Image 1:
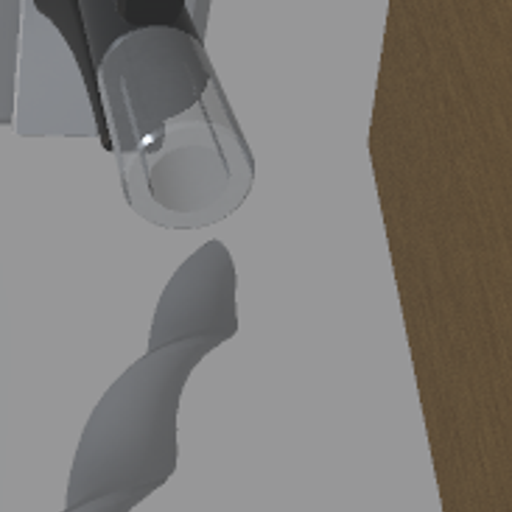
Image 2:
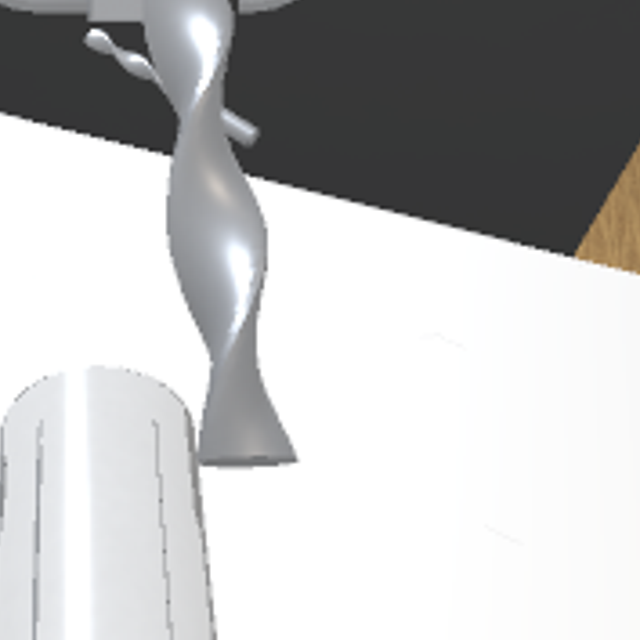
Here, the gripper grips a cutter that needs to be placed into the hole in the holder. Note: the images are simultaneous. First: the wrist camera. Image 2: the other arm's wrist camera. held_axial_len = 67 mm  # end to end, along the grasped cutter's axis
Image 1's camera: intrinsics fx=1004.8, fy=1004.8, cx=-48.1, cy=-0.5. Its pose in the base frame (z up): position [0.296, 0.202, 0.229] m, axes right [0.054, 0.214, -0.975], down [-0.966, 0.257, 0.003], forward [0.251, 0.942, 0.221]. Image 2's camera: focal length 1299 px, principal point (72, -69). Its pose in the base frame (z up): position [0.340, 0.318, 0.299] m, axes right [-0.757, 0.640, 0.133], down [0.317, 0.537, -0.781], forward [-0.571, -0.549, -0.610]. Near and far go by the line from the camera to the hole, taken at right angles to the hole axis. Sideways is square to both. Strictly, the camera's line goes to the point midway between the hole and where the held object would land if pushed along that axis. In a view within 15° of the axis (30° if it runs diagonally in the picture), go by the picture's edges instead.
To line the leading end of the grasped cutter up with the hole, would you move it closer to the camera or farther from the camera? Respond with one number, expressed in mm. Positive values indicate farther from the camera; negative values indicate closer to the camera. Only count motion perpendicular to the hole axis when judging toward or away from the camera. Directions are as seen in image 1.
-10

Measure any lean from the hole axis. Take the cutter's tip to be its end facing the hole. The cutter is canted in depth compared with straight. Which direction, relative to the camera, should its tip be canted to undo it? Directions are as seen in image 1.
Toward the camera

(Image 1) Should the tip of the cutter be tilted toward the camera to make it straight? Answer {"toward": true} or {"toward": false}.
{"toward": true}

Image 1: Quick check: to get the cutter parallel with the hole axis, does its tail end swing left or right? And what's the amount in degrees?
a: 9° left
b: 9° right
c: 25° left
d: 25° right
d

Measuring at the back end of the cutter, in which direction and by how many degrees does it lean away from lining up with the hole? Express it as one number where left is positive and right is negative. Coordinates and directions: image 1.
+25°

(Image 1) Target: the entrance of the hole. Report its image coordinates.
(189, 179)

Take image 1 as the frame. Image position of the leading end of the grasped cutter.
(219, 272)

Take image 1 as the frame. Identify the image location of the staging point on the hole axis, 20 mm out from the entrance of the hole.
(247, 353)

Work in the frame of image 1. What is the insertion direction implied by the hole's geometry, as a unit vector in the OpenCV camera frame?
[0.01, -0.44, 0.90]

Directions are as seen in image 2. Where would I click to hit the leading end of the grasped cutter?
(248, 462)

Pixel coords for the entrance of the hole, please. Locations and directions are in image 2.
(97, 432)

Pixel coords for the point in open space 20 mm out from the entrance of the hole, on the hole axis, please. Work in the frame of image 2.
(92, 215)

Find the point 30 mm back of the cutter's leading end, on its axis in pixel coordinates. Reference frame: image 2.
(190, 37)

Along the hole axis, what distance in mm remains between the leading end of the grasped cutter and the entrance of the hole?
1 mm

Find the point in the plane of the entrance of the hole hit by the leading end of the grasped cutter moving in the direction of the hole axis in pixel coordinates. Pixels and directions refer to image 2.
(250, 476)

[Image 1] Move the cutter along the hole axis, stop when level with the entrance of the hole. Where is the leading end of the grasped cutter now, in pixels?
(216, 264)

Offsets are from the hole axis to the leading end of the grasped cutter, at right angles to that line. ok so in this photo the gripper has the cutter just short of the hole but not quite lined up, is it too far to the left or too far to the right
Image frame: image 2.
too far to the right

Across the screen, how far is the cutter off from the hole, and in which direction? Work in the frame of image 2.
9 mm to the right

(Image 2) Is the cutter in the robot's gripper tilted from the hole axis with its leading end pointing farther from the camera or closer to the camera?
farther

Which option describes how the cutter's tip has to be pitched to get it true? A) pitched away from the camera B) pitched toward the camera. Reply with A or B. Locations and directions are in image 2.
B
